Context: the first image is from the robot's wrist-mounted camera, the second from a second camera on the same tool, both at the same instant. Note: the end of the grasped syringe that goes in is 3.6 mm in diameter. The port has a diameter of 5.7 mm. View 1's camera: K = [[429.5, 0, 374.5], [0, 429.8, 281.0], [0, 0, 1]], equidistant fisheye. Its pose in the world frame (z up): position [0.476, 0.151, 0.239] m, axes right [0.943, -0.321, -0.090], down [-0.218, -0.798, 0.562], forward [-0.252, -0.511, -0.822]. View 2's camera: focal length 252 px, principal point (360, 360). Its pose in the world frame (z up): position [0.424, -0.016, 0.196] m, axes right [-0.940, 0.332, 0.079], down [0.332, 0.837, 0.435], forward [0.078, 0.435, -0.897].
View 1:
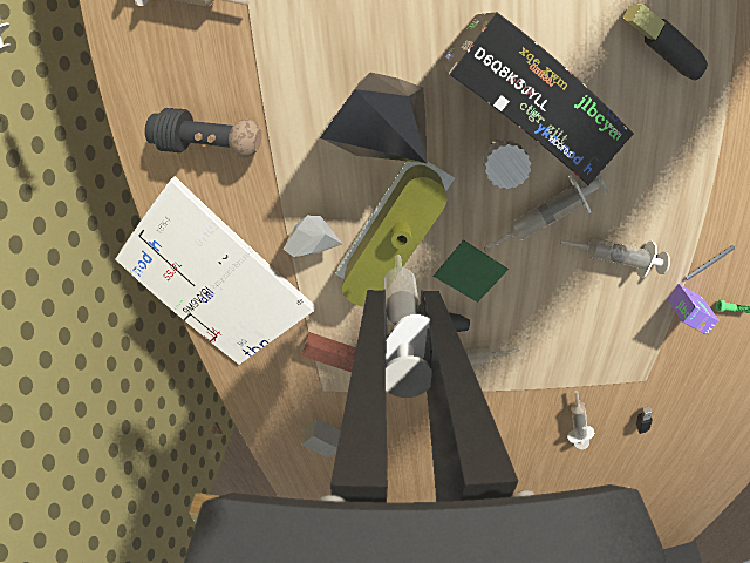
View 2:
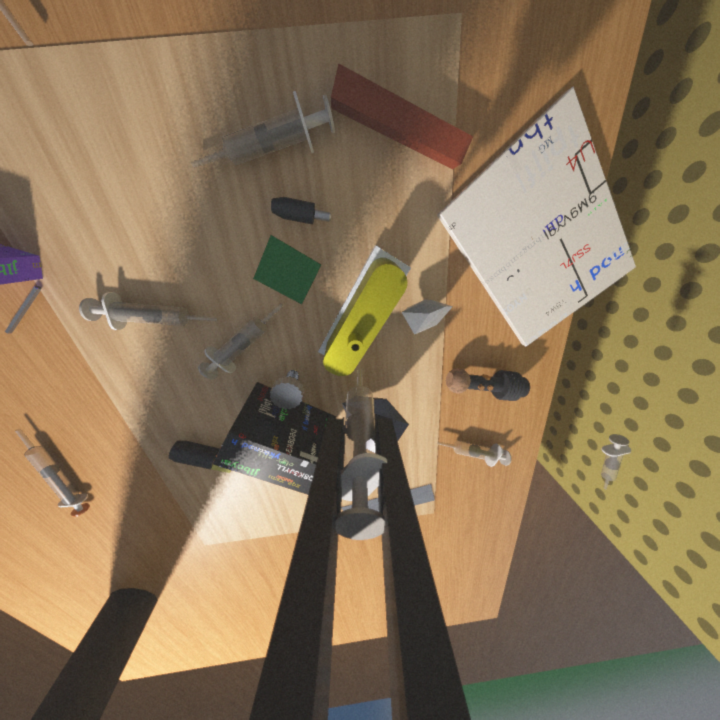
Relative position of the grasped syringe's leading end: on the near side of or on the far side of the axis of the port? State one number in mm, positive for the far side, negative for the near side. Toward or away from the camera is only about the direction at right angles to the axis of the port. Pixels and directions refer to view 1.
-2.5
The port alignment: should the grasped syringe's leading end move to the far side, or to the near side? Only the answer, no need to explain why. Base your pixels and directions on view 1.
far side
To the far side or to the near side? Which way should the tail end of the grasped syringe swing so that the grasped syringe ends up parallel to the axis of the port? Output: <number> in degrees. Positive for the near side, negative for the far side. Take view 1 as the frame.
-0.7
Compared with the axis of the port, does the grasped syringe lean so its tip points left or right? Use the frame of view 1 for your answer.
left
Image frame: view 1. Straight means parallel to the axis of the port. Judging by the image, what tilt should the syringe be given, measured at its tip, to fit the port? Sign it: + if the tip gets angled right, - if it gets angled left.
2.0°
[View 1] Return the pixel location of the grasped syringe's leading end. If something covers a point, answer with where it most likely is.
(397, 257)
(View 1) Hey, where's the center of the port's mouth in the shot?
(401, 240)
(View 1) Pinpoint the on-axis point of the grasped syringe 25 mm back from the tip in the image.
(400, 283)
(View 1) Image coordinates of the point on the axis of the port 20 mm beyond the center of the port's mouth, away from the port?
(402, 257)
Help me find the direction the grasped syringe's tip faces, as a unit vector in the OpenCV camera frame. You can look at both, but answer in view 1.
[0.01, -0.48, 0.87]
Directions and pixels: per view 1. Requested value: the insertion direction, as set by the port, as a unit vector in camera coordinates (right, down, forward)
[0.04, -0.50, 0.87]
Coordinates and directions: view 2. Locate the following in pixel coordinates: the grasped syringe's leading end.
(359, 370)
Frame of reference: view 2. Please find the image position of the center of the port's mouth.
(355, 347)
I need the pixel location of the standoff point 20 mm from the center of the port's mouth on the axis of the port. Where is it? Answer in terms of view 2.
(356, 363)
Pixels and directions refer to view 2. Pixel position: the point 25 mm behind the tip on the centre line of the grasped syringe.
(359, 398)
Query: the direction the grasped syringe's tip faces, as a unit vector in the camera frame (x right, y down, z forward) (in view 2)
[0.00, -0.52, 0.85]
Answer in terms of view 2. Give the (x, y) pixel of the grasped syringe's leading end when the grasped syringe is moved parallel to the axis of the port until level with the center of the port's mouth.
(358, 350)
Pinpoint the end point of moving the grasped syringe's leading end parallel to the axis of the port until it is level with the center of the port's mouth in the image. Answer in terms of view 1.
(397, 235)
